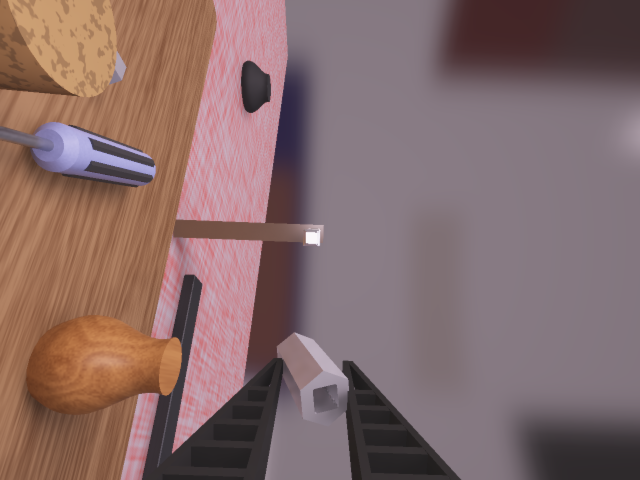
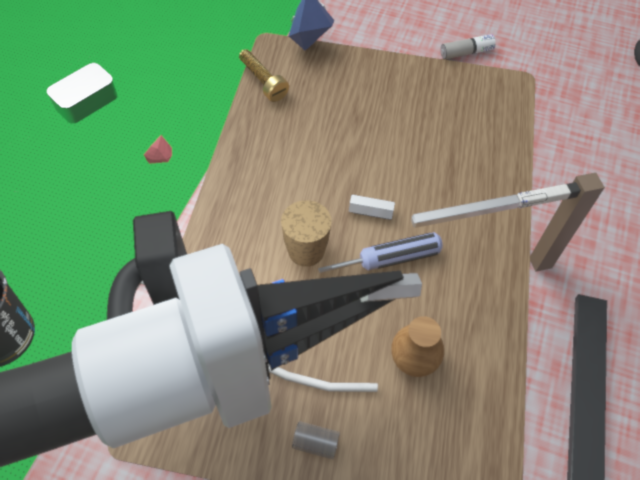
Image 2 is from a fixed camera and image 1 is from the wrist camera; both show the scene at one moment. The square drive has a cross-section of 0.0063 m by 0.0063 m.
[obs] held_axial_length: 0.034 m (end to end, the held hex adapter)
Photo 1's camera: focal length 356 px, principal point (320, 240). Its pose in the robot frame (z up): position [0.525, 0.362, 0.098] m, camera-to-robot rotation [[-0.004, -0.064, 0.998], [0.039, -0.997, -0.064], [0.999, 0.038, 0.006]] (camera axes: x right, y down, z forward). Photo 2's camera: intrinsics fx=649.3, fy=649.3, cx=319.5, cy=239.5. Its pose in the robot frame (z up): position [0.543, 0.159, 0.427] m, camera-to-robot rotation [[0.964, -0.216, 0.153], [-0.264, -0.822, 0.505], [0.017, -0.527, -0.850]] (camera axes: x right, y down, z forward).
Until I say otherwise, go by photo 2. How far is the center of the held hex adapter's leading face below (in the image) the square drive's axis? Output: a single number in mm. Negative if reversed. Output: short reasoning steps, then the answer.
Leading end at (415, 285), square drive at (412, 221)
Gap along the axis ≈ 10.6 mm
Pushed straight on, it lands at (432, 281)
Its miss has a component of 63.2 px down in the image
Scale that way ≈ 1.67 px/mm
Offset = 63.2 / 1.67 = 37.8 mm
So: 37.8
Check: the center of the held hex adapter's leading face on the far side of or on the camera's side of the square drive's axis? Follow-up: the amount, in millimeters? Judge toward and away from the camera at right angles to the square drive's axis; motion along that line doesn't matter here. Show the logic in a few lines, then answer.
Leading end at (415, 285), square drive at (412, 221)
Gap along the axis ≈ 10.6 mm
Pushed straight on, it lands at (432, 281)
Its miss has a component of 7.7 px towards the camera
Scale that way ≈ 0.48 px/mm
Offset = 7.7 / 0.48 = 16.0 mm
So: Camera's side, 16.0 mm
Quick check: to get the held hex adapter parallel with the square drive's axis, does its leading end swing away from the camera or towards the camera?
Towards
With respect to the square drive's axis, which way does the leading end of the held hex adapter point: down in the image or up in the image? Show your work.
Leading end at (415, 285)
10 mm back along its center line: (400, 286)
If it were straight, that would be at (399, 288)
The difference has a component of 2.3 px up in the image
At about 1.73 px/mm, that's 2.3 / 1.73 = 1.3 mm
Its rear end leans asin(1.3 / 10) = 7° that way, so its leading end points down in the image
So: Down
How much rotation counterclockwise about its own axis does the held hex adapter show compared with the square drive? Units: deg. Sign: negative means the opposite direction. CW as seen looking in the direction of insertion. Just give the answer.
8
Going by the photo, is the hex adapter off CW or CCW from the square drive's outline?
It's off 8° CCW.
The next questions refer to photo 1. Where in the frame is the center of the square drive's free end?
(311, 237)
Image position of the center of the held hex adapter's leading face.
(295, 353)
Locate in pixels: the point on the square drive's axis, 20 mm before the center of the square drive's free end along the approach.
(310, 239)
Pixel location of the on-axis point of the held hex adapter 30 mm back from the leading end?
(321, 391)
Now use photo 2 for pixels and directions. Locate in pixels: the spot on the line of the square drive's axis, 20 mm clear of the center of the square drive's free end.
(381, 227)
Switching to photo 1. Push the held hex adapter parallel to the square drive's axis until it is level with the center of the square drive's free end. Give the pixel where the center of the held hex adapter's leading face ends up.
(297, 343)
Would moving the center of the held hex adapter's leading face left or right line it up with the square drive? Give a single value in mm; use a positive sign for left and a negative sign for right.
-5.3
